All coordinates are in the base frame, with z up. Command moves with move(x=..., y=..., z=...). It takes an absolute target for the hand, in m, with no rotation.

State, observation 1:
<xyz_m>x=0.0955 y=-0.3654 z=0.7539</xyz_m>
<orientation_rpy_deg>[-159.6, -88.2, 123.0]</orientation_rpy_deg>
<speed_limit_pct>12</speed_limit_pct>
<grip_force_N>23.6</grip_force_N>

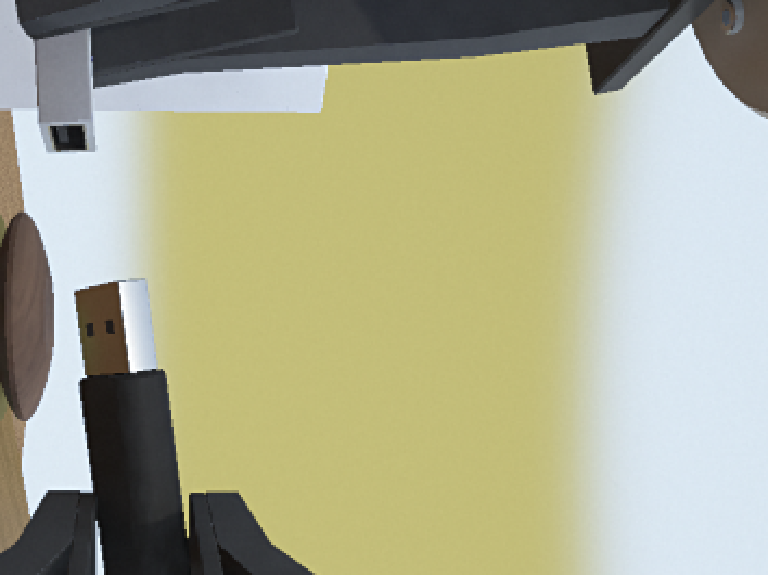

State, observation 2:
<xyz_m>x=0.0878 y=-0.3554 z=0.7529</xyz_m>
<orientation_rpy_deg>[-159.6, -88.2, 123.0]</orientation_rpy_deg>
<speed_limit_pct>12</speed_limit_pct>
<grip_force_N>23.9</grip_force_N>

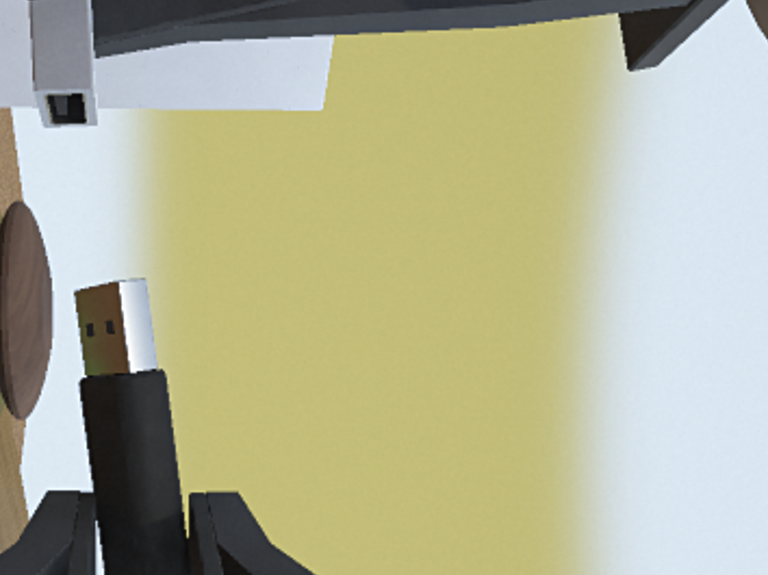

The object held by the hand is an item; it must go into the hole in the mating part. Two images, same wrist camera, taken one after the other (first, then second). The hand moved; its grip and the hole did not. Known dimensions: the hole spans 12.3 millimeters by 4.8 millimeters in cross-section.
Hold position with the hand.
move(x=0.0878, y=-0.3554, z=0.7529)
